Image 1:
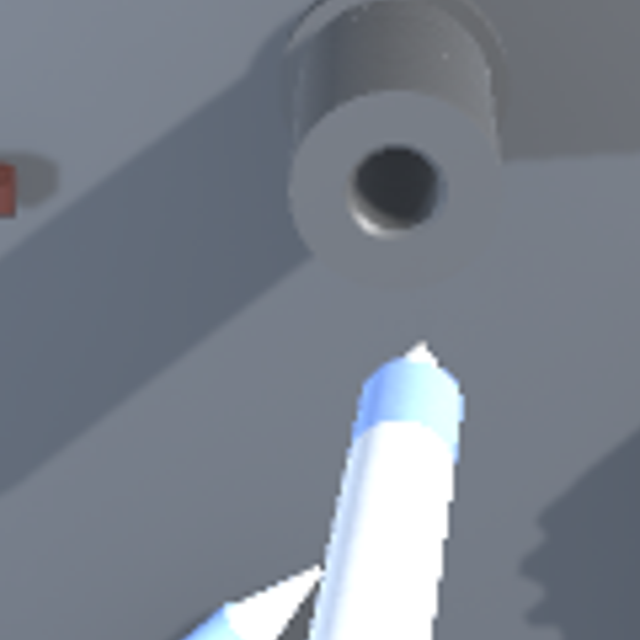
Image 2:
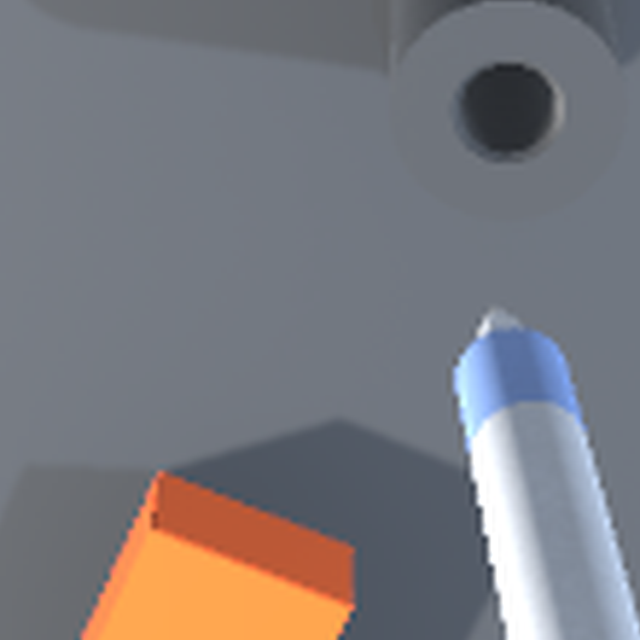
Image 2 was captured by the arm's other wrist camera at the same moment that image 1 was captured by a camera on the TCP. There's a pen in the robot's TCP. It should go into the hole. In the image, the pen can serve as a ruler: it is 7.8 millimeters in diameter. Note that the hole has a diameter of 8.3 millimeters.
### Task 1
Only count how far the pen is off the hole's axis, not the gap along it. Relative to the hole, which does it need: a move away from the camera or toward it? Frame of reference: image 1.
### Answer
away
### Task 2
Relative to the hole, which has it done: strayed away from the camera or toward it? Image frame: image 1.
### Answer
toward
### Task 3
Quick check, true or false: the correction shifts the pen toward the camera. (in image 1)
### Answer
False
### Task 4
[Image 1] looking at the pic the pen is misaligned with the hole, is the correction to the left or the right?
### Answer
to the left
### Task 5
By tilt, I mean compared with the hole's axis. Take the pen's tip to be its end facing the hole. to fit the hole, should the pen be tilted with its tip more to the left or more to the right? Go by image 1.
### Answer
left
